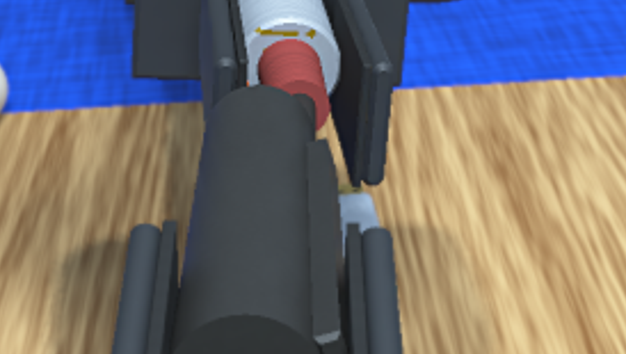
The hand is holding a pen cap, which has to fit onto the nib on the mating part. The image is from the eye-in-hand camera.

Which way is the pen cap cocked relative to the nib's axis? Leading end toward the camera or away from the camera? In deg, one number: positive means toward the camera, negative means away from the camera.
-4

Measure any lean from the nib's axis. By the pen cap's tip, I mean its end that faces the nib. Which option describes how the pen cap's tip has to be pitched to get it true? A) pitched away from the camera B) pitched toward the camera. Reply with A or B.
B

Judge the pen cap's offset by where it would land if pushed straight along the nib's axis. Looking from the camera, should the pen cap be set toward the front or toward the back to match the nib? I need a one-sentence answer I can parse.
It should be set toward the back.

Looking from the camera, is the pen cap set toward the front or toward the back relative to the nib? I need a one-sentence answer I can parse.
It is set toward the front.

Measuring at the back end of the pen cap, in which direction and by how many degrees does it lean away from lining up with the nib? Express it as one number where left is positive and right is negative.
+5°

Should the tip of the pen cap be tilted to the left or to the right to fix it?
The tip should be tilted to the left.

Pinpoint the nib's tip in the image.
(306, 139)

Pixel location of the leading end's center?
(259, 136)

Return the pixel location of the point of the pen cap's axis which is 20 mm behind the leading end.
(255, 203)

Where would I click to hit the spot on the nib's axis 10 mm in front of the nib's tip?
(314, 174)

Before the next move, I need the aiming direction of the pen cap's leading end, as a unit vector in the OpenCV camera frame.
[0.01, -0.20, 0.98]

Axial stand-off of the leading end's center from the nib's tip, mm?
0.9 mm

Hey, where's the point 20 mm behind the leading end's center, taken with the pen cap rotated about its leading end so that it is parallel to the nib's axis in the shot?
(271, 211)

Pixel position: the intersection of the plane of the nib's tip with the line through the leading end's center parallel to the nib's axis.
(258, 133)
